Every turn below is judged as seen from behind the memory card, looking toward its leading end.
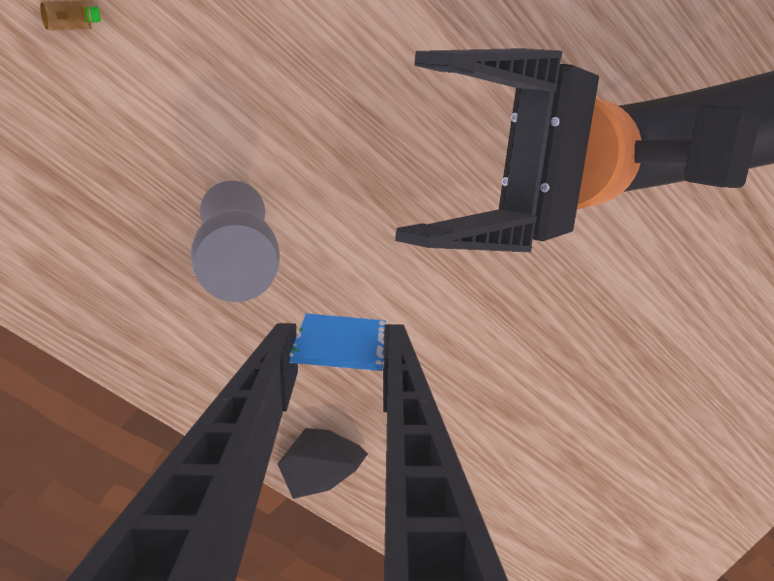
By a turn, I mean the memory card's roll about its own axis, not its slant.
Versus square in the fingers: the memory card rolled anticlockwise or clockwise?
clockwise
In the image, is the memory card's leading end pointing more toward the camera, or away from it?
away
